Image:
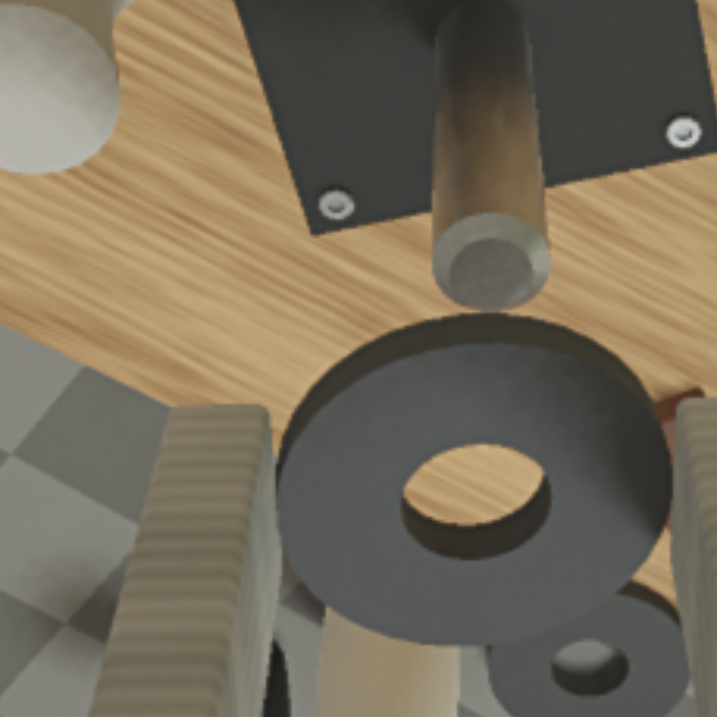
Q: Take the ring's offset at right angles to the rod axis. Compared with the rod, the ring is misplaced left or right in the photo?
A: Left

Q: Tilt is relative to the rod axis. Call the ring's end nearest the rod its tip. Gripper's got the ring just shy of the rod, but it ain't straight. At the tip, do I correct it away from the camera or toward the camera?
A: Away

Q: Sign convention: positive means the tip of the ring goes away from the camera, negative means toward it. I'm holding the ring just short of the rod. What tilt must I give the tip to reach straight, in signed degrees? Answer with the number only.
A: 1.6

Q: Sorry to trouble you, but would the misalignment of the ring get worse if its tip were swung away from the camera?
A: No

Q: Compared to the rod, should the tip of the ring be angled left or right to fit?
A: Right.

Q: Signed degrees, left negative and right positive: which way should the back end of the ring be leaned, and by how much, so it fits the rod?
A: -5.0°

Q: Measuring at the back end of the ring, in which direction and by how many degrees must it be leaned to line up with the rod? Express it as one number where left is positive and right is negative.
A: +5.0°
